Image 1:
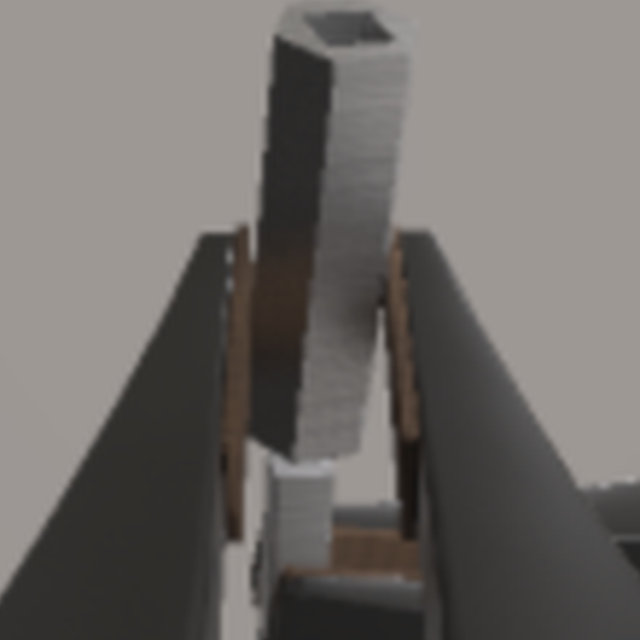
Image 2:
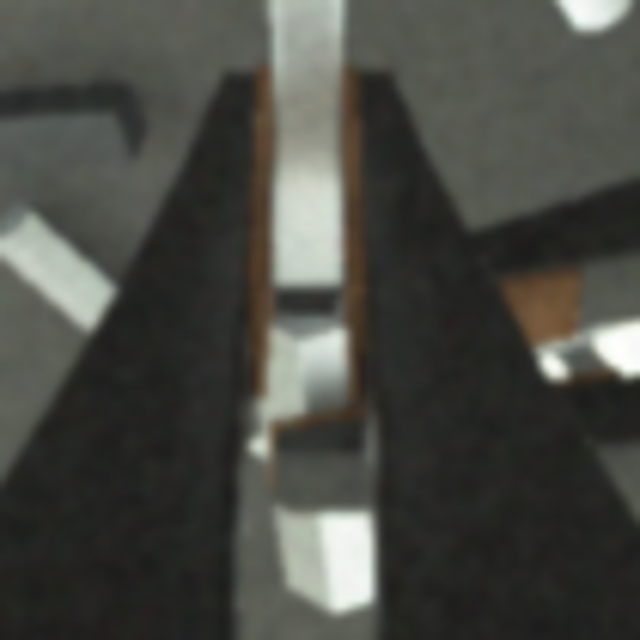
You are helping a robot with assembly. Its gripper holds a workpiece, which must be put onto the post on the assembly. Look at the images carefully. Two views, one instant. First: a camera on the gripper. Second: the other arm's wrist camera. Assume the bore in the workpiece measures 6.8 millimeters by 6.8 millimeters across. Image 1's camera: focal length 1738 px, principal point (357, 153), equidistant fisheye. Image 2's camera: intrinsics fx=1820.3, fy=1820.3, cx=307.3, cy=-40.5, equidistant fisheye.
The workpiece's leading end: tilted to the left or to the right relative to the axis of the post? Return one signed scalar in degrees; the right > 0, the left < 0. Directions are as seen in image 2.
-5

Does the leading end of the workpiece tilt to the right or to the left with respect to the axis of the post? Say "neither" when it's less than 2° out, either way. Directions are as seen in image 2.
Left
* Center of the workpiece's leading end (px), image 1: (304, 425)
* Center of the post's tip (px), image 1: (300, 459)
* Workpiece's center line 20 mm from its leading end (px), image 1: (322, 264)
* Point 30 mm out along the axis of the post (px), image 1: (317, 203)
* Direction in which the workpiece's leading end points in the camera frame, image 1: [-0.10, 0.87, 0.49]
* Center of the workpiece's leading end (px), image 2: (308, 293)
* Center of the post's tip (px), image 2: (307, 261)
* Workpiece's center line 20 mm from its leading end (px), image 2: (325, 424)
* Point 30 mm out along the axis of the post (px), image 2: (307, 455)
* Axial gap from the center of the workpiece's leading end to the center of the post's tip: 4.4 mm
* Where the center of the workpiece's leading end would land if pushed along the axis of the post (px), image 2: (308, 262)
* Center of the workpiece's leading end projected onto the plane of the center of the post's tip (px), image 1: (302, 459)

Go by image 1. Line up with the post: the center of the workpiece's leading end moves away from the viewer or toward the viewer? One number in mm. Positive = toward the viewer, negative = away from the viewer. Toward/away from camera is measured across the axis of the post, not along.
0.0

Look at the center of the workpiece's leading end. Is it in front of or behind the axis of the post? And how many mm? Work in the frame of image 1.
0.0 mm
